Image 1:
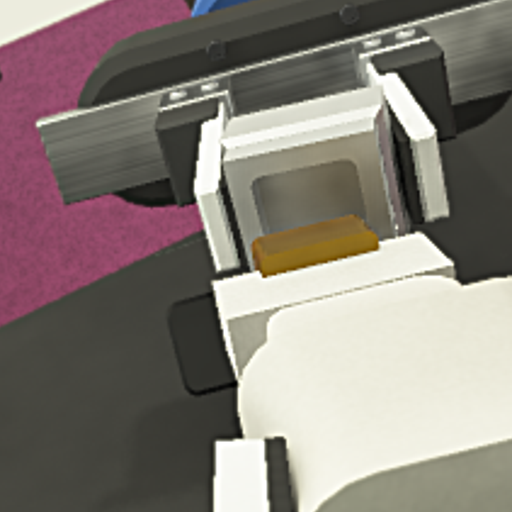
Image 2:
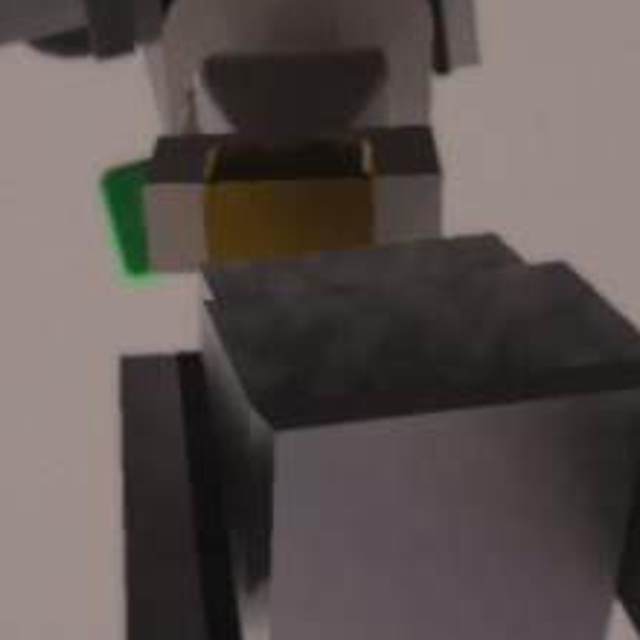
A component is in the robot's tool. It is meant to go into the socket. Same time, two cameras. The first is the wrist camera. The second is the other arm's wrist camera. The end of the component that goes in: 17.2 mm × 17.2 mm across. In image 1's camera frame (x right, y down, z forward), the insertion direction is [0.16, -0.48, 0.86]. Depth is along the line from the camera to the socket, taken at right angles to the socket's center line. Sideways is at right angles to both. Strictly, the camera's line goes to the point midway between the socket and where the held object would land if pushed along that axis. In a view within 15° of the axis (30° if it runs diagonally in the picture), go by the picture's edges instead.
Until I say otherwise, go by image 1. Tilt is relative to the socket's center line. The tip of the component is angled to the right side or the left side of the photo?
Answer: It is angled to the left side.
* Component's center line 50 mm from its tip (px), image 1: (416,438)
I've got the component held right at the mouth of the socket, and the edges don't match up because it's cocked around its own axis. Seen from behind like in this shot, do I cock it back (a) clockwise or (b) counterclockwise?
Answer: b
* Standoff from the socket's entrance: 20 mm
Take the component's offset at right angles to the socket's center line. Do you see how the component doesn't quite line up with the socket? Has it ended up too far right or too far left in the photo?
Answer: It's ended up too far right.
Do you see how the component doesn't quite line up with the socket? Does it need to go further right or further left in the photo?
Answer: It needs to go further left.
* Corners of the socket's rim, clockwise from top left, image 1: (248,178), (354,156), (375,257), (273,275)
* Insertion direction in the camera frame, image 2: [0.13, 0.45, -0.88]
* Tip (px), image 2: (289,253)
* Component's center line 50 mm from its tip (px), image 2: (296,86)
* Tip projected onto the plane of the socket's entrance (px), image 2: (354,355)
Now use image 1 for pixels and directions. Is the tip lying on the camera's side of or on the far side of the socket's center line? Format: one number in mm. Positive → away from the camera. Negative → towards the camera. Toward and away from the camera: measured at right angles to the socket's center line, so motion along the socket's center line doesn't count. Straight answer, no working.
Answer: 1
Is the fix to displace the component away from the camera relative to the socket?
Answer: No
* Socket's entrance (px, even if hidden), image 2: (340,376)
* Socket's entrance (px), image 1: (312,218)
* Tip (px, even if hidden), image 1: (313,277)
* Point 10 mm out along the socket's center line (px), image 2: (306,320)
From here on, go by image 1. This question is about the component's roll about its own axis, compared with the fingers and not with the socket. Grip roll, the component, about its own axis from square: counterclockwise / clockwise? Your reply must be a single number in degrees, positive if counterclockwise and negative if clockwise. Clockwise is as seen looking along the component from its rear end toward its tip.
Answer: 8
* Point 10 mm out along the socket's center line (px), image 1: (307,240)
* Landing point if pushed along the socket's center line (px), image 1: (322,228)
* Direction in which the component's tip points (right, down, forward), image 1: [-0.13, -0.42, 0.90]
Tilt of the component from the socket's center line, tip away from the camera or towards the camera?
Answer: Away
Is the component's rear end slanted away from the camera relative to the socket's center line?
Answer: No
